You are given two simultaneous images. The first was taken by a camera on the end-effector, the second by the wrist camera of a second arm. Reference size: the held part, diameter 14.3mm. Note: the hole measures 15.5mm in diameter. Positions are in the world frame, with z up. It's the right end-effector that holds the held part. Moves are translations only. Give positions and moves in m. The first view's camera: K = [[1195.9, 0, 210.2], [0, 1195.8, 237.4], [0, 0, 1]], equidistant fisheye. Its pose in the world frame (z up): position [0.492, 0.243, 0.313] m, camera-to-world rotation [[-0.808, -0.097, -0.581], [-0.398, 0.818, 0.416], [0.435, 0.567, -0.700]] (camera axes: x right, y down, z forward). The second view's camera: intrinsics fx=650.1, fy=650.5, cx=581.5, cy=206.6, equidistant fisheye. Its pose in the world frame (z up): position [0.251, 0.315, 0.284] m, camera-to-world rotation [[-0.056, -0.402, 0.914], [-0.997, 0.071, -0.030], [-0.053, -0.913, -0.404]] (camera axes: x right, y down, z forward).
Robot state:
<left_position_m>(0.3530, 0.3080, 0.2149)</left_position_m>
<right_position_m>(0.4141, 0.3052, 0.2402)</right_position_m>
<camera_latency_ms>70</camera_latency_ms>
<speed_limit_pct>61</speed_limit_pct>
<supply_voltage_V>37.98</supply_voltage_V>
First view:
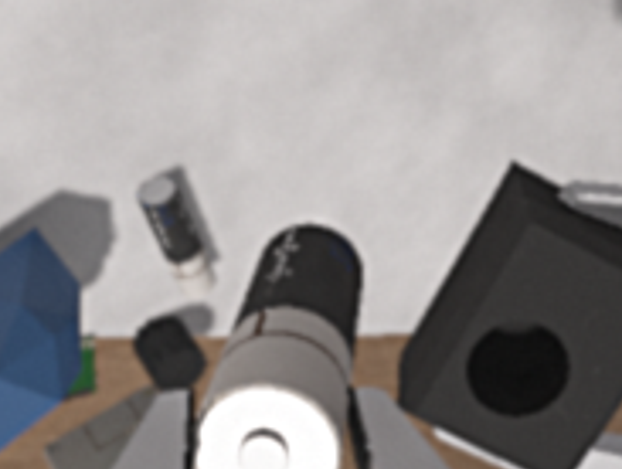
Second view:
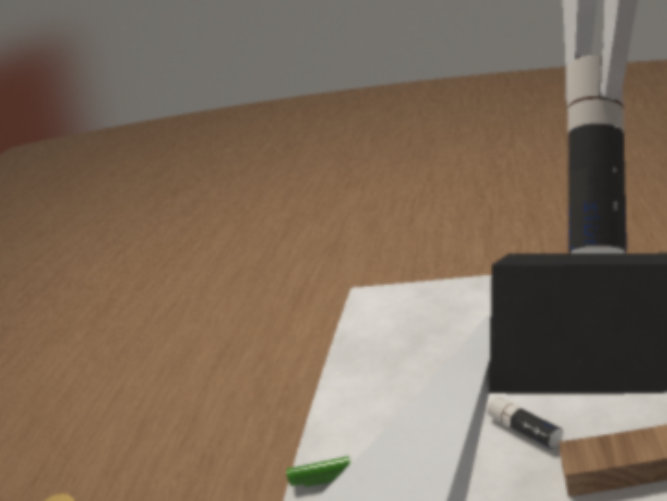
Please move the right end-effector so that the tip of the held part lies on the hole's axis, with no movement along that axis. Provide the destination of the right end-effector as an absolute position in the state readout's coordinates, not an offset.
(0.3880, 0.3084, 0.2627)
